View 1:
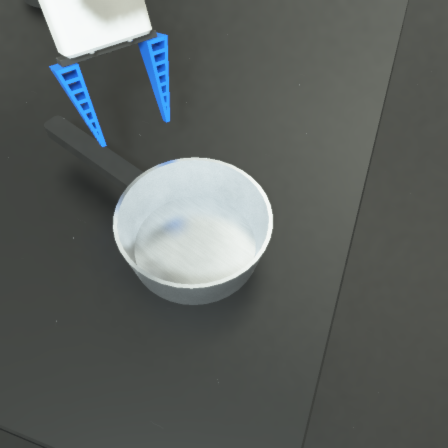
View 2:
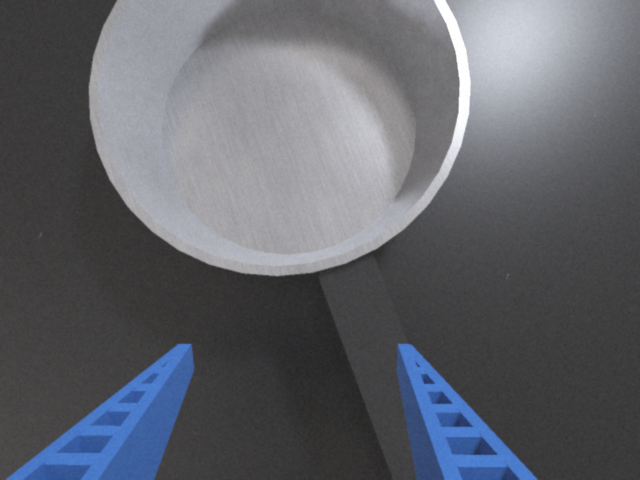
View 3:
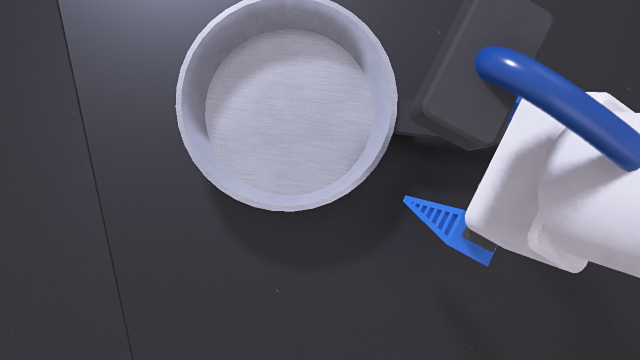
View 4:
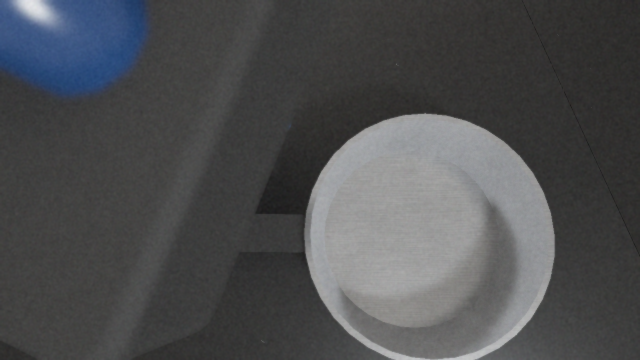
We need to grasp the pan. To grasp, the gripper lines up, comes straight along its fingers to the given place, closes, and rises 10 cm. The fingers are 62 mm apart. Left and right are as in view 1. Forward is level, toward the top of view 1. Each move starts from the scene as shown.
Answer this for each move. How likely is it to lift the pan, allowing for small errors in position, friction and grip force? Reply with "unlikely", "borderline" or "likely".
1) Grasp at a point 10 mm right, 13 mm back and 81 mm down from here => unlikely
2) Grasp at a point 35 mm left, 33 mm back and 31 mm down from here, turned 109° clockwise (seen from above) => unlikely
